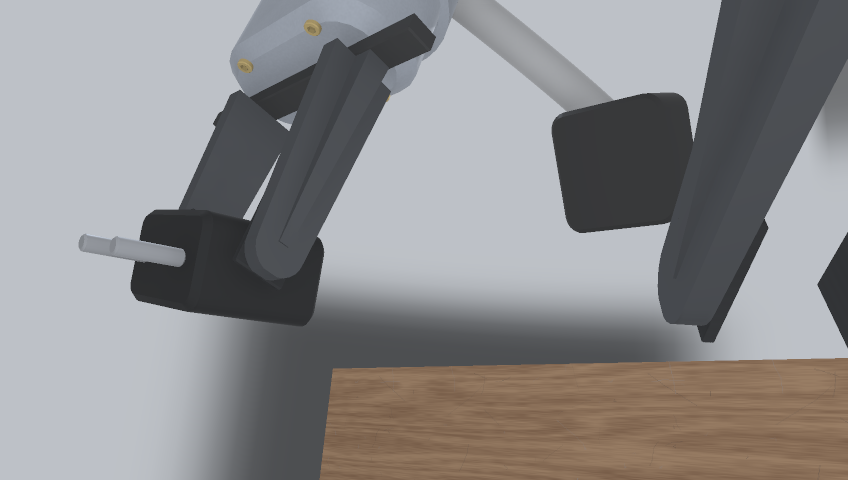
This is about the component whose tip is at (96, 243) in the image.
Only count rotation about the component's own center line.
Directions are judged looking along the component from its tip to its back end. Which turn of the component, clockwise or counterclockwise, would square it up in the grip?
Counterclockwise

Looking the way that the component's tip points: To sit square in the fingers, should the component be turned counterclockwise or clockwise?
Clockwise

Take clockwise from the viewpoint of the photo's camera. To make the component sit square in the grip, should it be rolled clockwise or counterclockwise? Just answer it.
Counterclockwise

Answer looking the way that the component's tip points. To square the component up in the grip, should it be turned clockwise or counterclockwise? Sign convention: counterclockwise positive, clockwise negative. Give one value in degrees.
-11
